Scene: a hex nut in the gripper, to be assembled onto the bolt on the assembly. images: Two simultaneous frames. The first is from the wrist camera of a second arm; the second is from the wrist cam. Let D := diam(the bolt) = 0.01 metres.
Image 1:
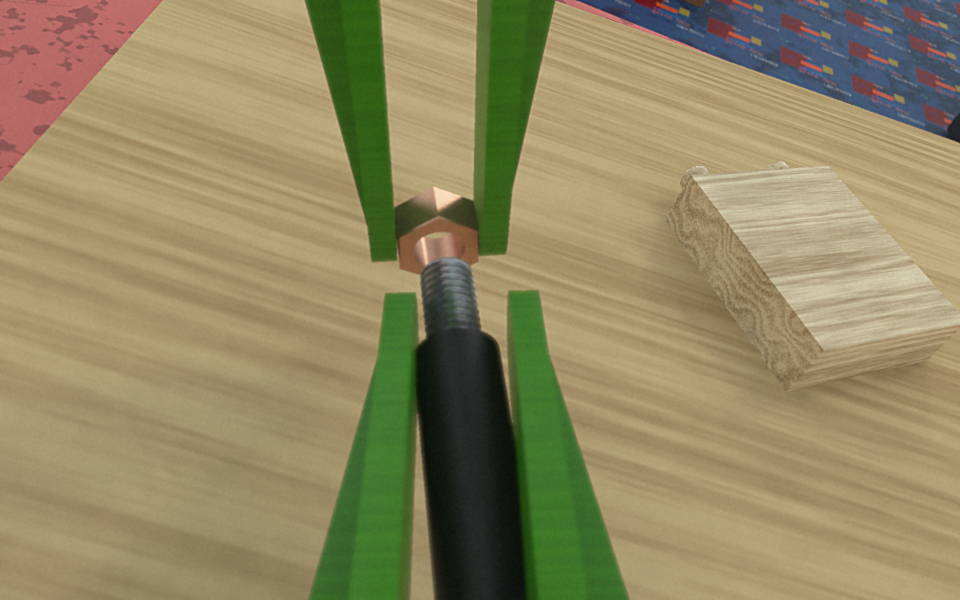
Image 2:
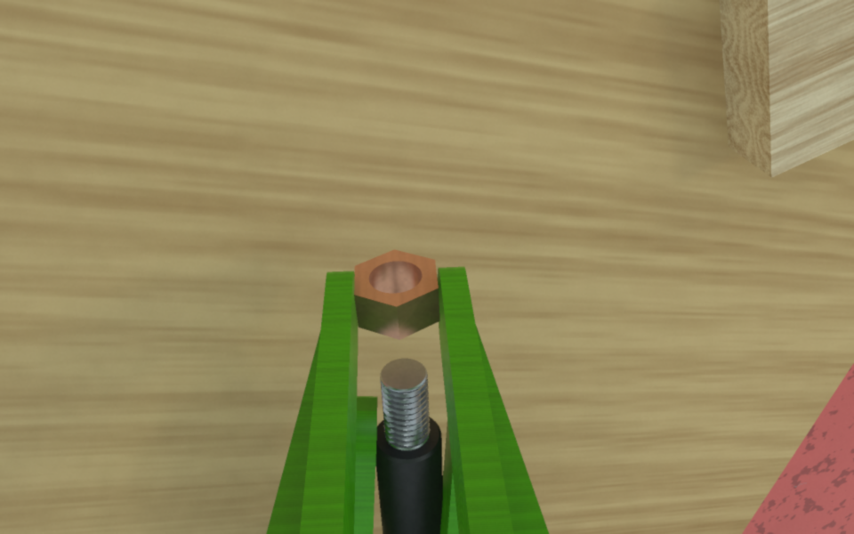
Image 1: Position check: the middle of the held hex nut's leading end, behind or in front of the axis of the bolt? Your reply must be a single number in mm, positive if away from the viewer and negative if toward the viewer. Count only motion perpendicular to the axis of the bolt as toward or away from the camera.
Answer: 5.9
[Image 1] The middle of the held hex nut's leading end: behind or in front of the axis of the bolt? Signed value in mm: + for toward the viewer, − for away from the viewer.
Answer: -5.9
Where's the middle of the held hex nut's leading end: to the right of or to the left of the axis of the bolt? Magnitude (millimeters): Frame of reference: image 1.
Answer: left, 0.7 mm
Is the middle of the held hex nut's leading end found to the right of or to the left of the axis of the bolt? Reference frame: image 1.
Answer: left
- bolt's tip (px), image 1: (446,274)
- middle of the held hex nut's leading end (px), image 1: (439,250)
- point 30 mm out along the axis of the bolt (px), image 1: (432,166)
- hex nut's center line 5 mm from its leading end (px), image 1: (436,232)
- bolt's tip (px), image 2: (403,373)
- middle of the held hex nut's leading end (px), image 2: (398,310)
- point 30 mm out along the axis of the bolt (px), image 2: (396,252)
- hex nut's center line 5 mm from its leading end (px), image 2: (396,290)
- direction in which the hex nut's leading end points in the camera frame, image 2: [0.06, 0.80, 0.60]
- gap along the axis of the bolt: 11.7 mm
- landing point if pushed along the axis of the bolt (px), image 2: (401,353)
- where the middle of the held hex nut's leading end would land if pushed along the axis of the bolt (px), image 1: (444,295)
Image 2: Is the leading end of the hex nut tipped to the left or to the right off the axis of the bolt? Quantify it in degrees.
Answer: right, 1.6 degrees
